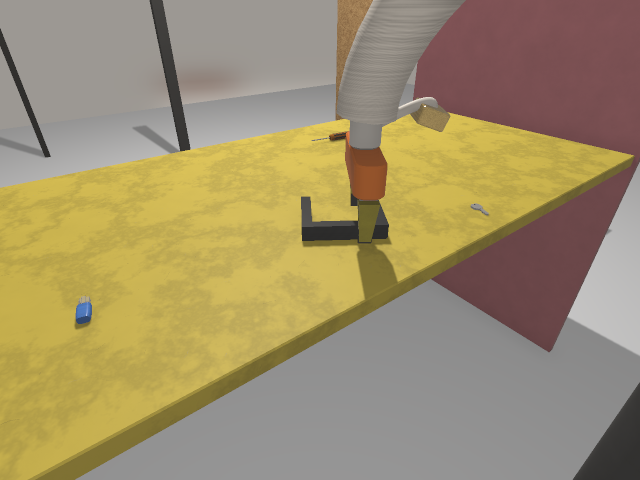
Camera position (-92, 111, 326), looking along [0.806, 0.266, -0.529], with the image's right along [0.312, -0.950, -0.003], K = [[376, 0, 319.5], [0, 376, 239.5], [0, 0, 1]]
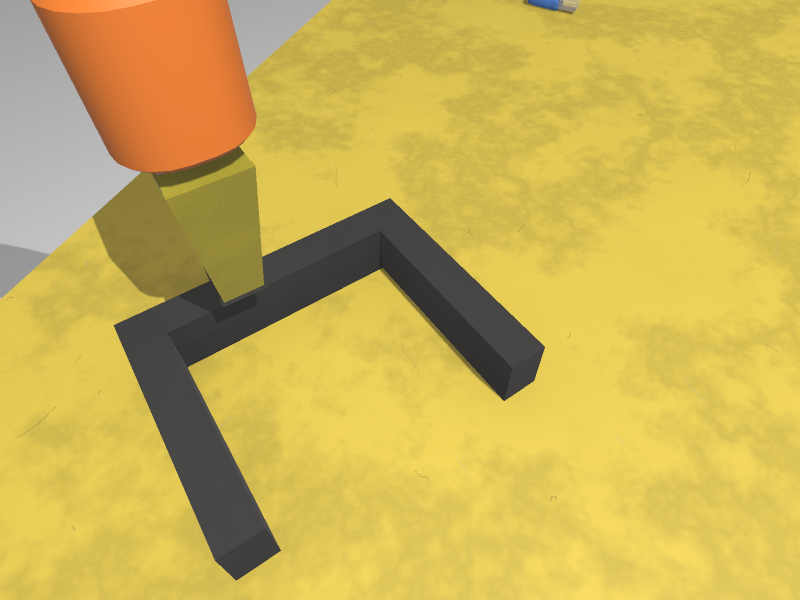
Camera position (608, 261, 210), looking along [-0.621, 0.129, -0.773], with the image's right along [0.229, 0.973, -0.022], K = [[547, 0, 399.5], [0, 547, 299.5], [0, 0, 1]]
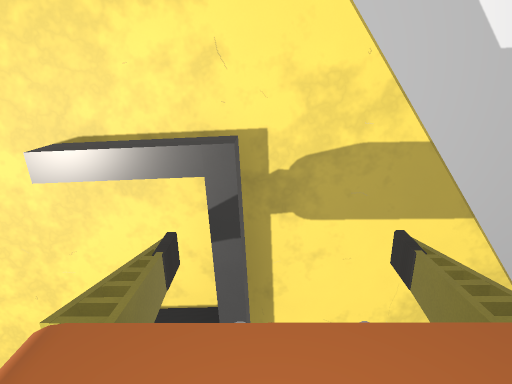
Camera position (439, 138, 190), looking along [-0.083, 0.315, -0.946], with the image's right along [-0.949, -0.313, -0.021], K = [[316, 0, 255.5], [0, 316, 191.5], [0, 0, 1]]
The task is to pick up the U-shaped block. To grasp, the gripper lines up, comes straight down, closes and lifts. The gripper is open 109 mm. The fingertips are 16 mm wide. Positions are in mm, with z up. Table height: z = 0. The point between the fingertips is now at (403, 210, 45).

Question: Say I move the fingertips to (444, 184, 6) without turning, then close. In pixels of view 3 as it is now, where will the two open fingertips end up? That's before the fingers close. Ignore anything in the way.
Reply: (139, 159) and (321, 157)

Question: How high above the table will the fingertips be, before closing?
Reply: 6 mm

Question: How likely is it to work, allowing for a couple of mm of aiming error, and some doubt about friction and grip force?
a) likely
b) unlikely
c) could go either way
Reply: b
